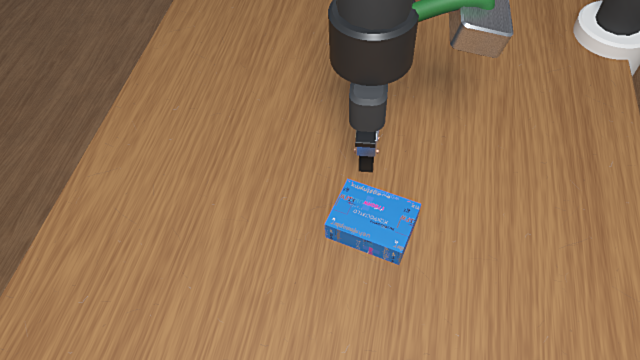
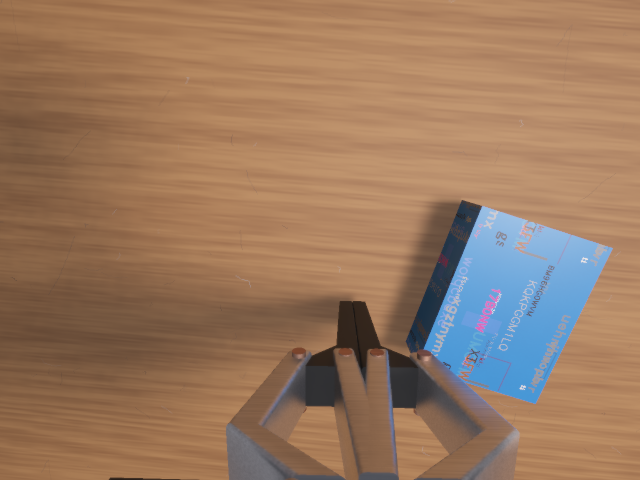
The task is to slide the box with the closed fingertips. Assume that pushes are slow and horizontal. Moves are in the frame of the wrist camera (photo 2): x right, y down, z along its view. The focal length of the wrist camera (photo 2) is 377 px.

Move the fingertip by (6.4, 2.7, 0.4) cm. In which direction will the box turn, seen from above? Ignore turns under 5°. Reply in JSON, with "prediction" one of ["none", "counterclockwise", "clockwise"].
{"prediction": "counterclockwise"}

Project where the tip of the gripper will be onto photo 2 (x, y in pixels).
(488, 372)

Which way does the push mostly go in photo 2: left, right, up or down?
right

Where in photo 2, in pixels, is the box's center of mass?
(497, 299)

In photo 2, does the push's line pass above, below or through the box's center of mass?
Below it

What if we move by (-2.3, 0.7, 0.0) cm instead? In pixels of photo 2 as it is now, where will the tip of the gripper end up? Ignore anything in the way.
(303, 331)

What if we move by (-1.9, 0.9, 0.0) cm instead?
(310, 334)
